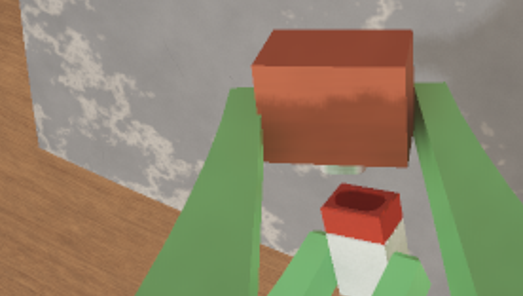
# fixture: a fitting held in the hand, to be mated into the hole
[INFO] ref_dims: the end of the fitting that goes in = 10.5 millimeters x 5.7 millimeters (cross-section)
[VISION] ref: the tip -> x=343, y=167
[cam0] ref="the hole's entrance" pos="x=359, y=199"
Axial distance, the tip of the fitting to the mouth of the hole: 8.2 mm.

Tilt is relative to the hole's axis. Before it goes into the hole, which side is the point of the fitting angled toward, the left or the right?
It's angled toward the left.
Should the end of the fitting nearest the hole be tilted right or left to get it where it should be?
right
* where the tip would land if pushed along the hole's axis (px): x=349, y=198
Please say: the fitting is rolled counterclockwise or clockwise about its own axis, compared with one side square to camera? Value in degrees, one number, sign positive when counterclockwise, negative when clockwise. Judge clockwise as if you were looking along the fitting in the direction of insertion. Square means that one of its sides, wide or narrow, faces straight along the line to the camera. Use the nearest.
-11
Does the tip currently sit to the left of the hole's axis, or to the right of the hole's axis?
left
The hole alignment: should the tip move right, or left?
right
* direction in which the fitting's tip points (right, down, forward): [0.08, 0.92, 0.39]
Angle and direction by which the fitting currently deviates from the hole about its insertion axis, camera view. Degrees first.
19° counterclockwise
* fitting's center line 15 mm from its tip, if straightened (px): x=331, y=107
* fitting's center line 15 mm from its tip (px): x=338, y=105
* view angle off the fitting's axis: 57°
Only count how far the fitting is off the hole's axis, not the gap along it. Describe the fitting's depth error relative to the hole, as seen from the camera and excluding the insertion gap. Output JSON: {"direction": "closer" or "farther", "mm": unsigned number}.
{"direction": "farther", "mm": 1.2}
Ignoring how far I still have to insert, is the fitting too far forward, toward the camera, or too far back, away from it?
It's too far back.
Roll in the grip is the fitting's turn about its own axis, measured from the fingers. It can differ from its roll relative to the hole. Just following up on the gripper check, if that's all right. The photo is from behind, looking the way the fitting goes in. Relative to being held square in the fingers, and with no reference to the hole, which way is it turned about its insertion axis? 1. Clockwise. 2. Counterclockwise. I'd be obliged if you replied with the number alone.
1
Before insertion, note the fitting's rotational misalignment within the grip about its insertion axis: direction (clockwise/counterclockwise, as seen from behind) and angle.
Clockwise, 13°
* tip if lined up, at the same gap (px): x=353, y=168
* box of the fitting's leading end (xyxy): [320, 160, 366, 174]
